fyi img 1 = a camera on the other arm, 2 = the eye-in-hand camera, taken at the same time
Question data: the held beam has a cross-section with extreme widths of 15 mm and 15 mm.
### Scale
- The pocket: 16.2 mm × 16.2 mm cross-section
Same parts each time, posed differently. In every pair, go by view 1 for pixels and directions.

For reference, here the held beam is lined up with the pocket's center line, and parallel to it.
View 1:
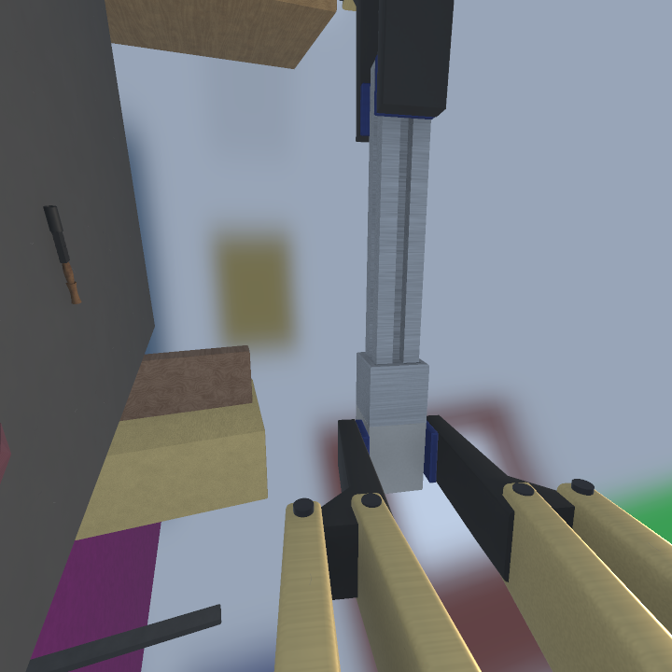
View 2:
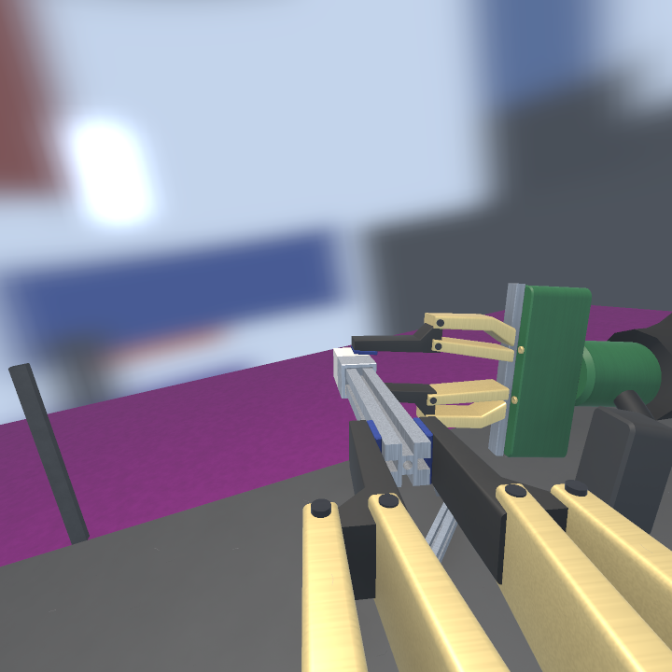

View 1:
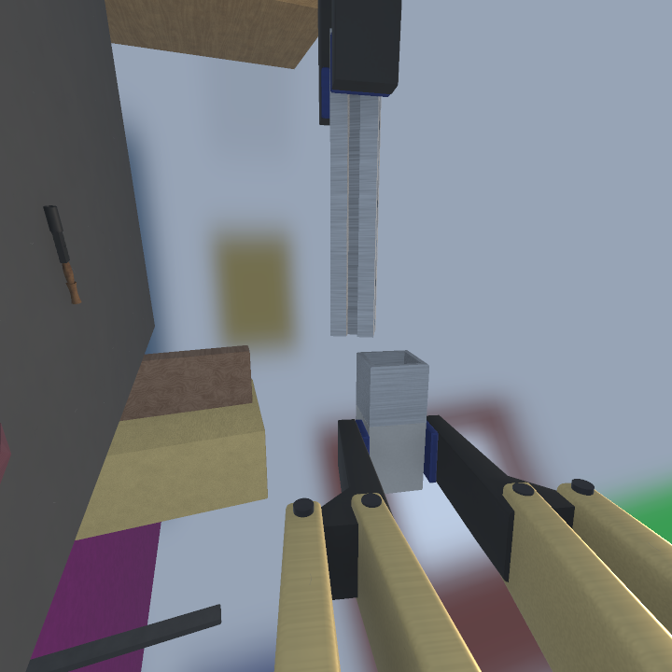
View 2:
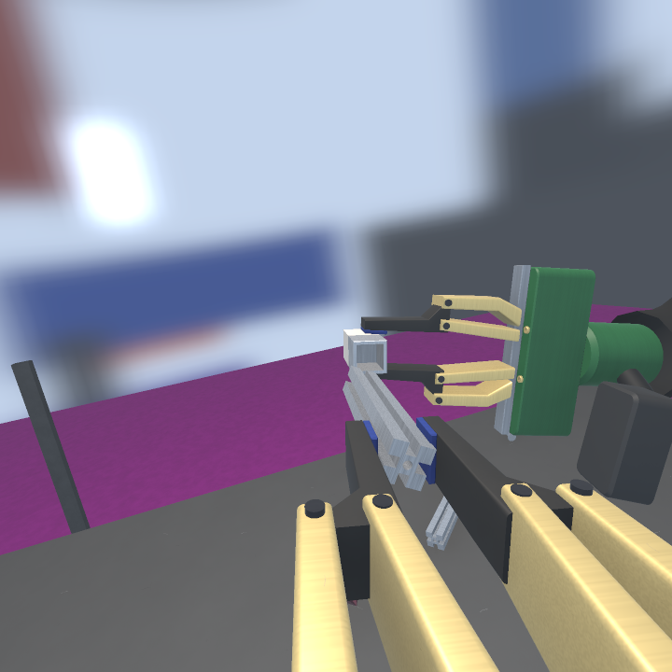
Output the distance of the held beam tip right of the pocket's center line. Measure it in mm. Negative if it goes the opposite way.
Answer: -13.5
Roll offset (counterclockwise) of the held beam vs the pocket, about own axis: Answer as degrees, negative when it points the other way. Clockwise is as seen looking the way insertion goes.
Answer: -19
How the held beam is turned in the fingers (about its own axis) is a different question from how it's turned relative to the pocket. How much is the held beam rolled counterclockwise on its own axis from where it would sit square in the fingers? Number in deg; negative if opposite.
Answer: -19
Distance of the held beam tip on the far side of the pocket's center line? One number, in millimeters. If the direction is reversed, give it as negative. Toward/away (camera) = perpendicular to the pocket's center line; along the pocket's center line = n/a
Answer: 4.7
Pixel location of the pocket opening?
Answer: (390, 357)
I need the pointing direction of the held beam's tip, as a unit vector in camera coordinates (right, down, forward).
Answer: [0.00, 0.98, 0.21]
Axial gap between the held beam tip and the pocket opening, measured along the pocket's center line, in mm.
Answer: 7.9 mm

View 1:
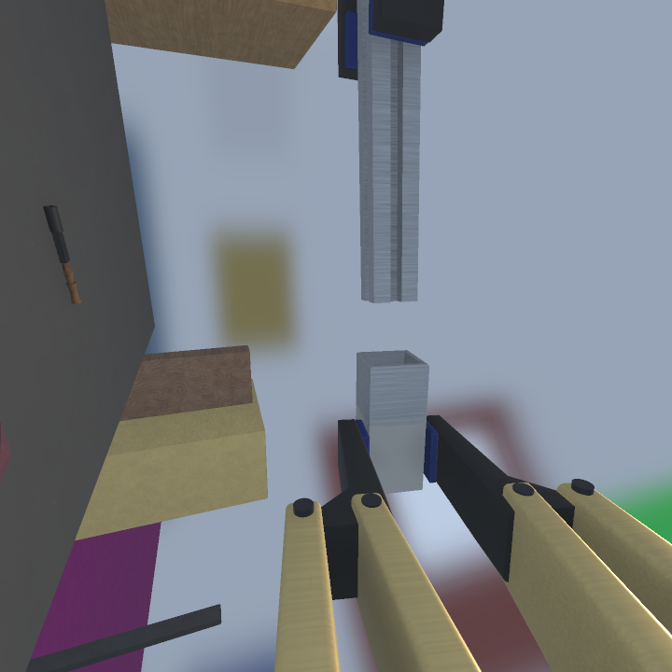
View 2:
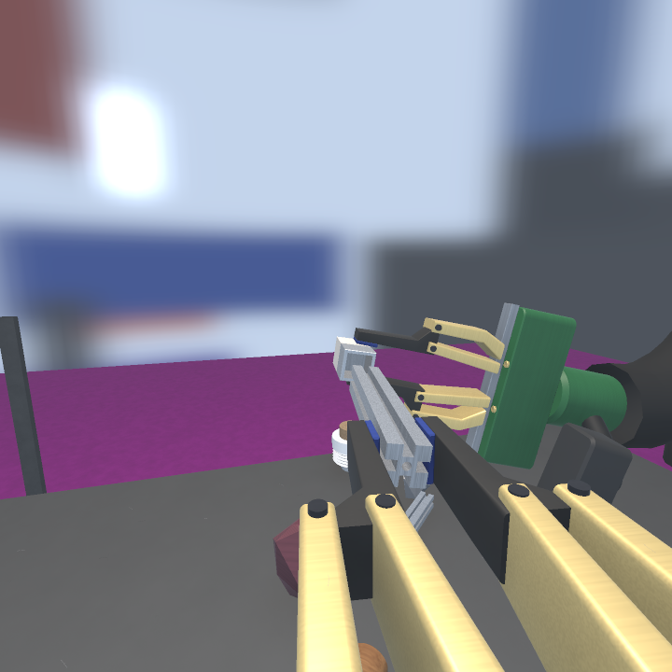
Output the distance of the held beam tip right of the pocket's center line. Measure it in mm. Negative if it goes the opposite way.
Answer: -1.6
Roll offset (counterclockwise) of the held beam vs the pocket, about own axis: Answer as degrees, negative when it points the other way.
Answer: 2
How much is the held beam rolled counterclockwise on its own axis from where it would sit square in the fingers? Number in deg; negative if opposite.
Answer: -7
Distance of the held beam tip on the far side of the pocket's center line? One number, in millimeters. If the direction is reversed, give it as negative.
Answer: -0.5
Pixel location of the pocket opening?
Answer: (390, 357)
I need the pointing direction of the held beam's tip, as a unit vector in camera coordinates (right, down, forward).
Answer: [0.03, 0.98, 0.18]
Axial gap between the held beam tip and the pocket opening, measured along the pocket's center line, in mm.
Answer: 20.6 mm

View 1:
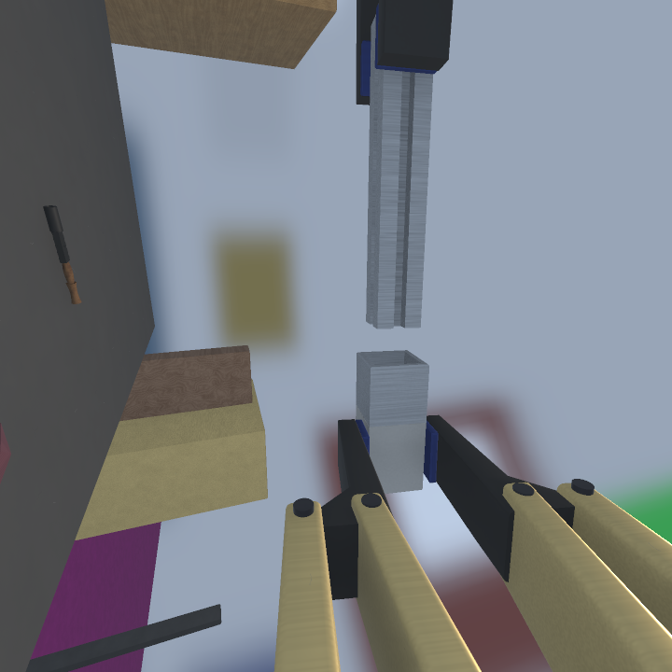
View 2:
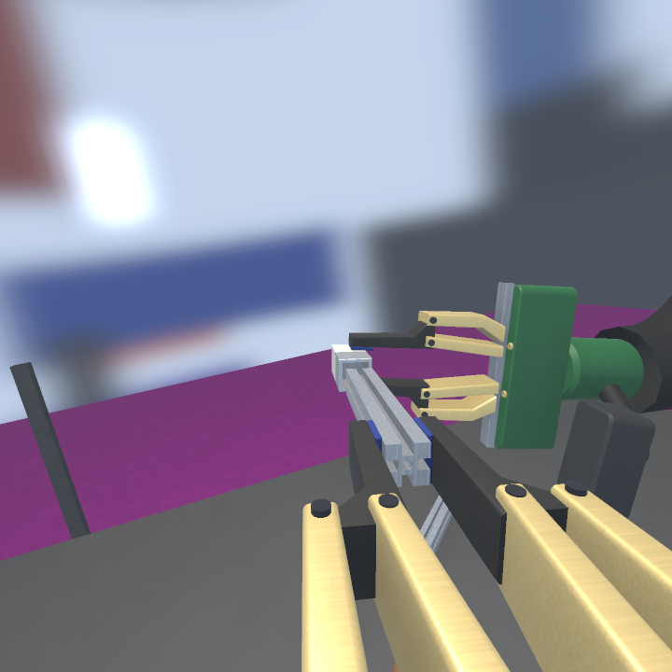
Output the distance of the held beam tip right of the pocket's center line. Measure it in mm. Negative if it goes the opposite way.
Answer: 0.0
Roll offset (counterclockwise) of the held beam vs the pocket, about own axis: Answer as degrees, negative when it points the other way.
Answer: 0
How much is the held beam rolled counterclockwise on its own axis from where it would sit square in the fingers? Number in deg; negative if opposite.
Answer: 0
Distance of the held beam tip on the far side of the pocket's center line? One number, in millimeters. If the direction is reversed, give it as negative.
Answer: 0.0
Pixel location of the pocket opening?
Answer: (390, 357)
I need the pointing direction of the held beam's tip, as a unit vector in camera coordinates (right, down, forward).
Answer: [0.00, 0.98, 0.21]
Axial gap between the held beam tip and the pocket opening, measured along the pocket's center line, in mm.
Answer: 12.1 mm
